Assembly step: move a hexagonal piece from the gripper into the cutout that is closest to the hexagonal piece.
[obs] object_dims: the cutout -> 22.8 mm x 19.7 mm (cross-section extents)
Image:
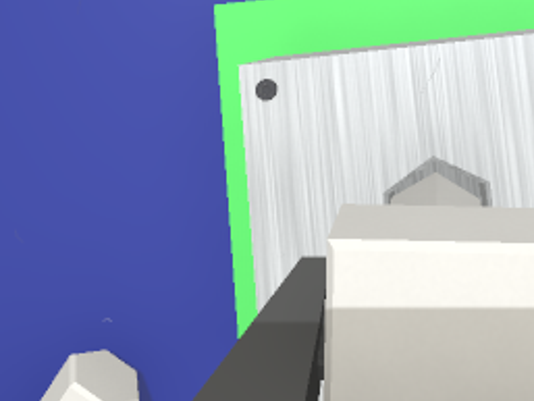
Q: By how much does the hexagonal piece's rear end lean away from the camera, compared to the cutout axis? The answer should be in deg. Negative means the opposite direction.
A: 1.3

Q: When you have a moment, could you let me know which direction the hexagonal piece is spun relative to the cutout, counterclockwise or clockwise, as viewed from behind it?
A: Clockwise

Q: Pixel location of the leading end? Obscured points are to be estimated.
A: [435, 223]

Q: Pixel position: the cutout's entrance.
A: [439, 219]

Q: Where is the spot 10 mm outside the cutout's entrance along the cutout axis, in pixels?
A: [441, 234]

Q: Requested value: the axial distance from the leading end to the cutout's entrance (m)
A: 0.002

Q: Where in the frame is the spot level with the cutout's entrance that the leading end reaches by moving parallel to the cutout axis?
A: [435, 220]
